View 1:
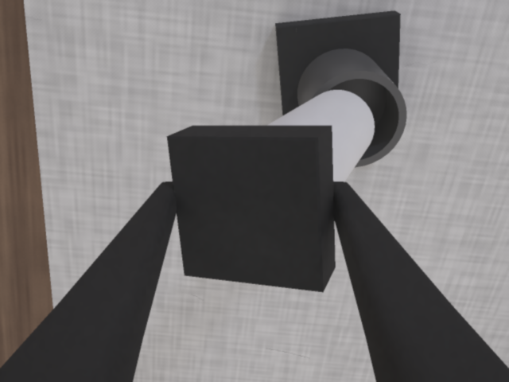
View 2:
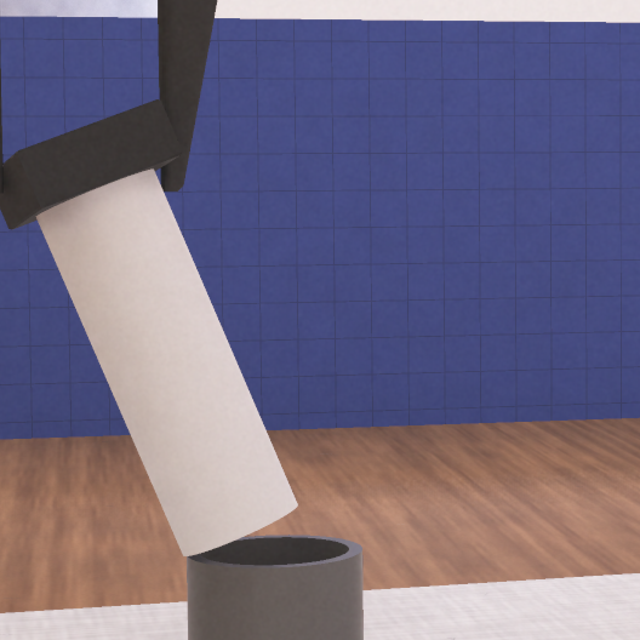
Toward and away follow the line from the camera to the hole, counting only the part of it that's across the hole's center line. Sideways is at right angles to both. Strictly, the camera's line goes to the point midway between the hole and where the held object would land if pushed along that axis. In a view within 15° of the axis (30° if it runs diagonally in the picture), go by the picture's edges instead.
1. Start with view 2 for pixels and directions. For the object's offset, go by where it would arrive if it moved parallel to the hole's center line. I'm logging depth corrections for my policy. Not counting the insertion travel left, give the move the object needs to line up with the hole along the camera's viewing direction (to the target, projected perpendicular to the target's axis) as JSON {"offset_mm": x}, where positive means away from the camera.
{"offset_mm": 2.1}
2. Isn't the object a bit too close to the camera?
Yes
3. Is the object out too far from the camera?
No
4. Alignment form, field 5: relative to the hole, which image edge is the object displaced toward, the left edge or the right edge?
Left edge
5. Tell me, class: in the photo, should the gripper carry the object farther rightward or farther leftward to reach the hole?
It should carry it farther rightward.
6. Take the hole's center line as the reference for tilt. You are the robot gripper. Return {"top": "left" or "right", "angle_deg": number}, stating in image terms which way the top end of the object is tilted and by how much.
{"top": "left", "angle_deg": 22.1}
